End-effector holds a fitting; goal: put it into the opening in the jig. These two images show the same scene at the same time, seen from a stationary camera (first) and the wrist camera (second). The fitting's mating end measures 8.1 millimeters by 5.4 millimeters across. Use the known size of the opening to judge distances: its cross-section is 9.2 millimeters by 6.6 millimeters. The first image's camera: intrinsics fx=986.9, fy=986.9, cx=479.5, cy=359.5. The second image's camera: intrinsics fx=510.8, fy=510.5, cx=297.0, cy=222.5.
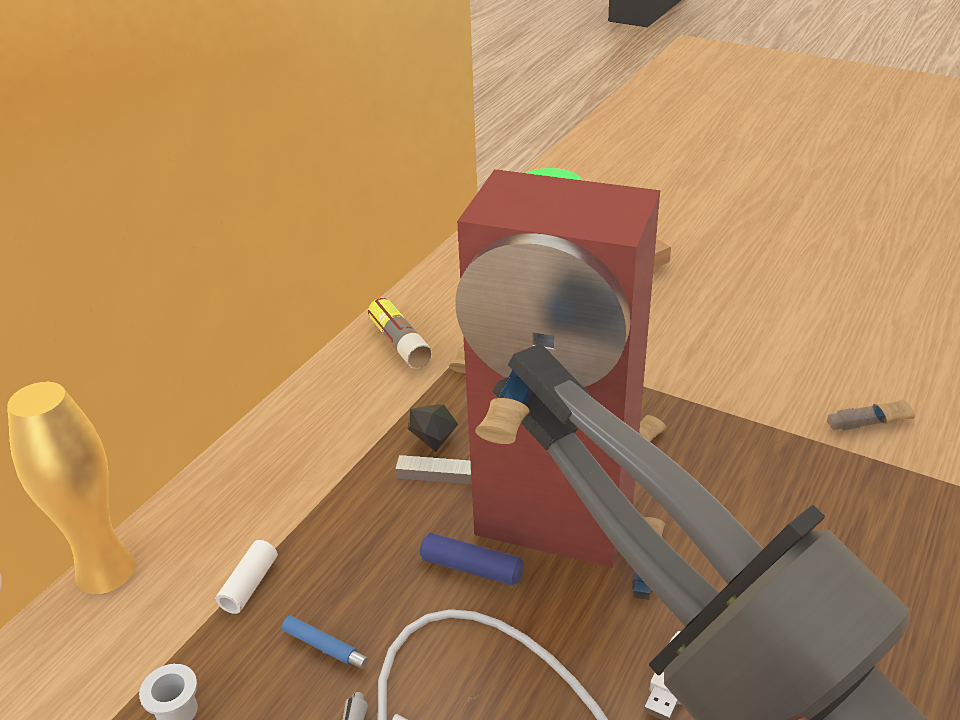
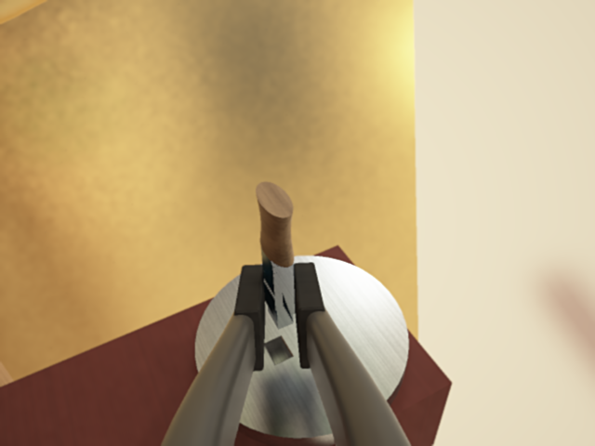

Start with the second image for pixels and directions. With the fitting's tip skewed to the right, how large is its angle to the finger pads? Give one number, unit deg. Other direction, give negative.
0

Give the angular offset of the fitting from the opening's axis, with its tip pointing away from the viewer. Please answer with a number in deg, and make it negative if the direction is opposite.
-1

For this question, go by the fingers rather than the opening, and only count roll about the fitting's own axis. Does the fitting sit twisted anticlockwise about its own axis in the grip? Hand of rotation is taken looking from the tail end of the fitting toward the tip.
Yes

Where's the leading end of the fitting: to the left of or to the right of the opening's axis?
Right

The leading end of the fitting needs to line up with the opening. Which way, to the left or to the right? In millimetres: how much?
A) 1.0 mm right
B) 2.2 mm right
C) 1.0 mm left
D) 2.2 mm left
D
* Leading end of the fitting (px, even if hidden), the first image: (533, 362)
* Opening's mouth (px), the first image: (543, 340)
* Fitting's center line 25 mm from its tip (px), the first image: (515, 396)
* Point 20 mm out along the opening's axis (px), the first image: (530, 368)
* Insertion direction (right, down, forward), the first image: [0.33, -0.59, 0.74]
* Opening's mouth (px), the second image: (278, 350)
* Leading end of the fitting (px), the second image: (280, 317)
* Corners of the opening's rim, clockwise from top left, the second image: (264, 344), (280, 336), (292, 356), (275, 364)
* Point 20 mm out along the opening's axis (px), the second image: (273, 315)
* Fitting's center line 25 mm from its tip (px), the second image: (277, 265)
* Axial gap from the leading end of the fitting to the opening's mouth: 18.3 mm
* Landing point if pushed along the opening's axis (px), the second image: (284, 349)
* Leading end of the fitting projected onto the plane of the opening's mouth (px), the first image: (545, 337)

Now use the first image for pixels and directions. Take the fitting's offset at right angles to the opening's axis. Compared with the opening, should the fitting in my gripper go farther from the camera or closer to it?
It should go farther from the camera.

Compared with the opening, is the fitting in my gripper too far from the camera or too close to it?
It's too close to the camera.
